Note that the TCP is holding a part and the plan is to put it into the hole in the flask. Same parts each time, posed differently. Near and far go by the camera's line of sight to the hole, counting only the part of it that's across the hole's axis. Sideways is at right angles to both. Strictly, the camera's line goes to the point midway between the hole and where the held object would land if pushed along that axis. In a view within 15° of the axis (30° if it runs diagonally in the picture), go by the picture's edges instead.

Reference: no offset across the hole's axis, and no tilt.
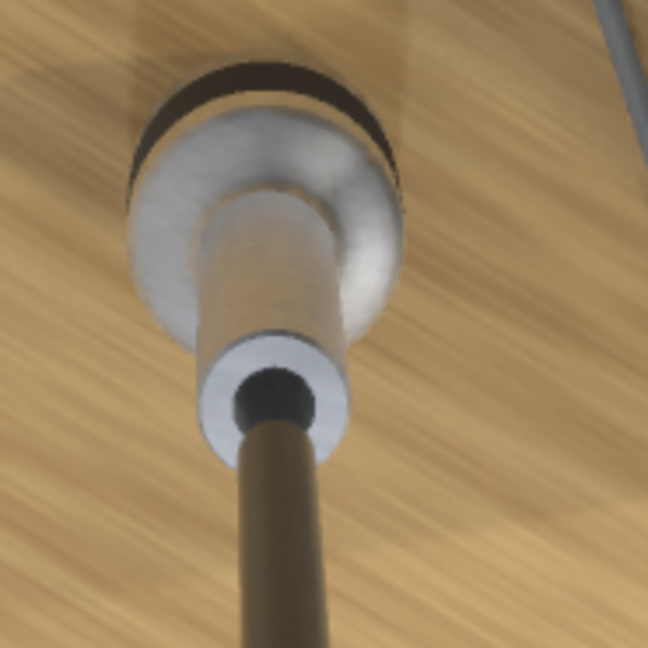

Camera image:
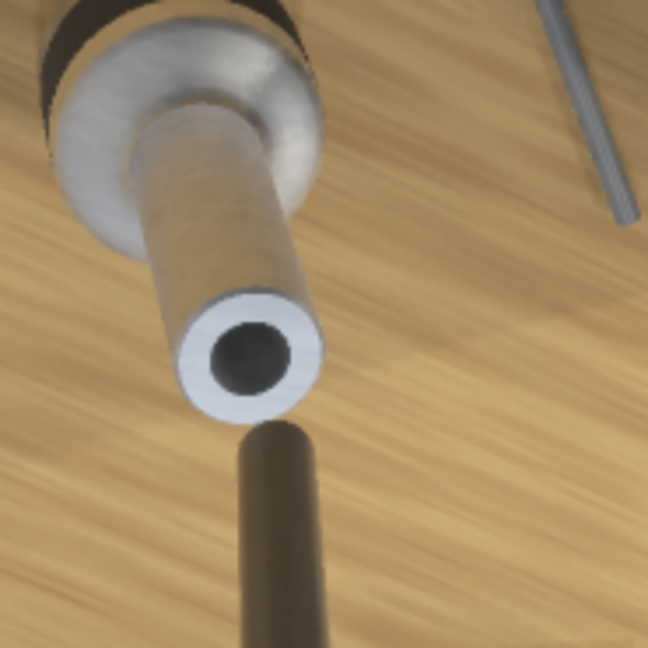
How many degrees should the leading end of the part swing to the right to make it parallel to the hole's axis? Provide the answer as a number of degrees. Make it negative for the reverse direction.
-5
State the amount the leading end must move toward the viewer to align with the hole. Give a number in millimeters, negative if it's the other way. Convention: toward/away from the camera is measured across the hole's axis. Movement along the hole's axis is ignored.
0.0
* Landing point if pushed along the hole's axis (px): (248, 358)

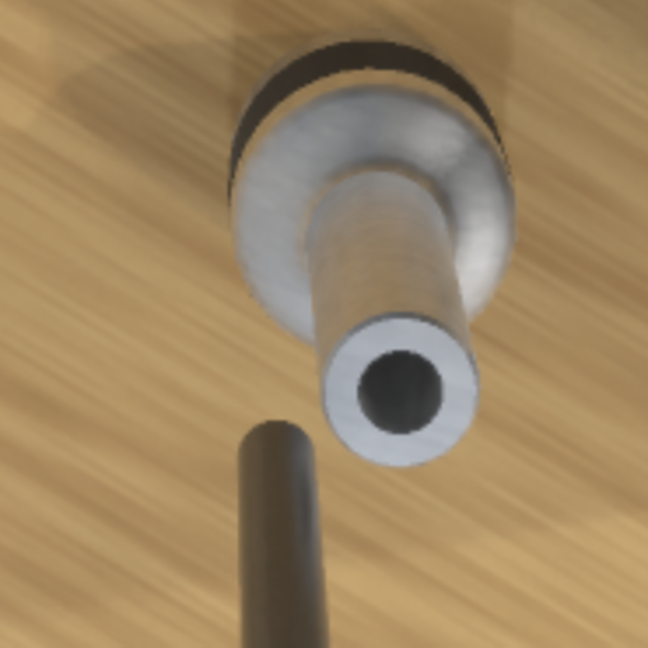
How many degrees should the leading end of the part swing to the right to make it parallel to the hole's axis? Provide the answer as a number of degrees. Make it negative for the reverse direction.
0
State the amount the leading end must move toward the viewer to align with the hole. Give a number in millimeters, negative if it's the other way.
2.9
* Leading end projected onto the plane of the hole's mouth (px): (275, 444)

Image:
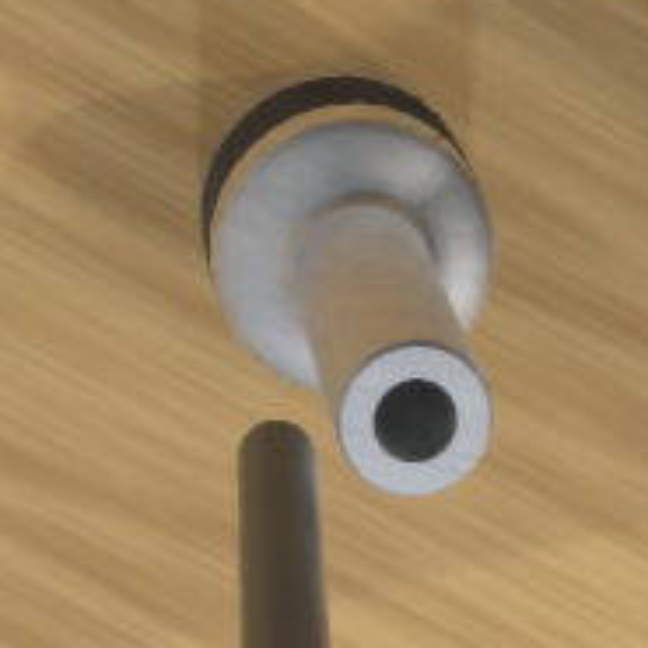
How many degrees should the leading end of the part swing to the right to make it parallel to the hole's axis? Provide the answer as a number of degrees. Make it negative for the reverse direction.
-5
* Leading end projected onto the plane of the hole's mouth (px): (272, 443)

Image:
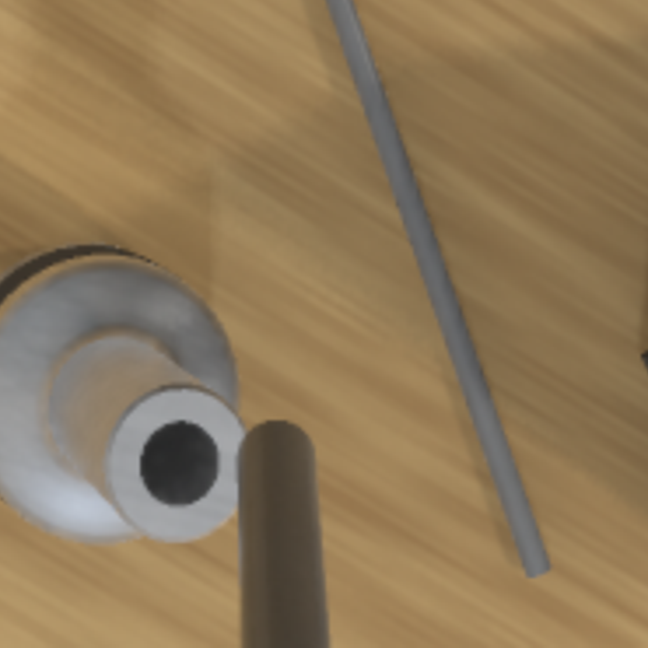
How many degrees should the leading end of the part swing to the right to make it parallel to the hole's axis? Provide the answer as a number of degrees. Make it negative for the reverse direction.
-11
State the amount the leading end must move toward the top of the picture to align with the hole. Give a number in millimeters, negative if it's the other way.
-3.0
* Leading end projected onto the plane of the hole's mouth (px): (226, 421)

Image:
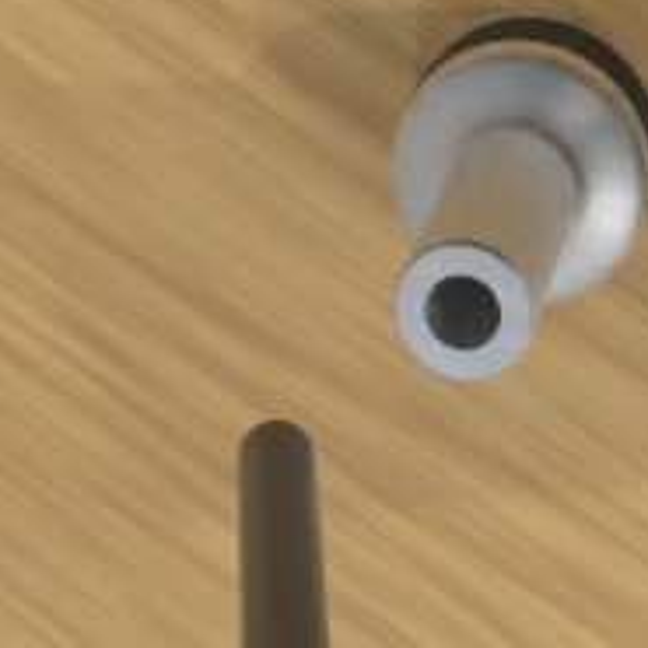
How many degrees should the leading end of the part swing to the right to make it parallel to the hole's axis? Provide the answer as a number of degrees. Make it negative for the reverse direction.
13
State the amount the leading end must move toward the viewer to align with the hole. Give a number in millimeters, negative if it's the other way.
4.3
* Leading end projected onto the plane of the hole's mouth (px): (353, 311)

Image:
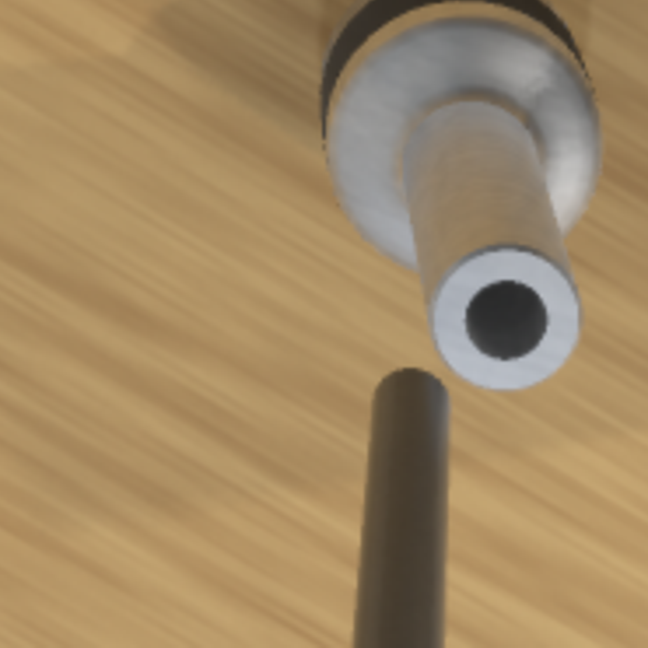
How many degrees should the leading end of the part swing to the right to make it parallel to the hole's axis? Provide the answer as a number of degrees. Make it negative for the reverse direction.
-5
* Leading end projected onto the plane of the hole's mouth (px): (401, 337)

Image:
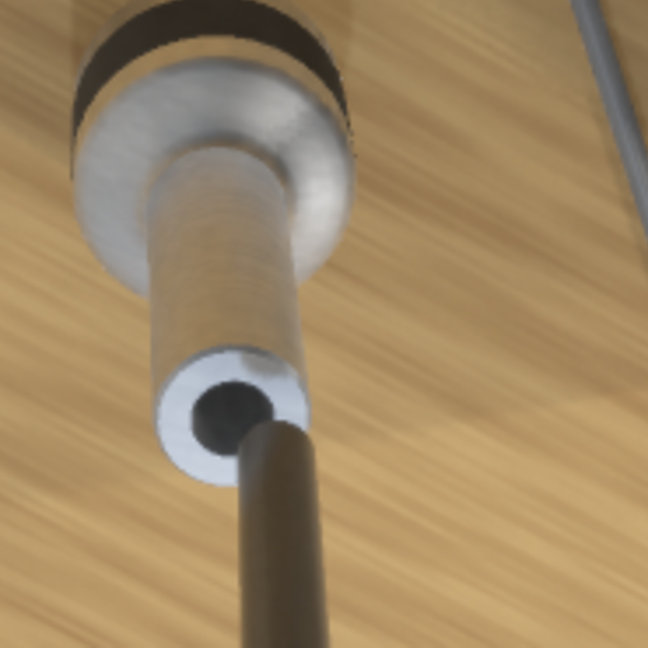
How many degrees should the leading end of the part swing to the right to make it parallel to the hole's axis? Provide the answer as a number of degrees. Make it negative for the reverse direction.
-1
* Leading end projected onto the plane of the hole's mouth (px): (272, 417)
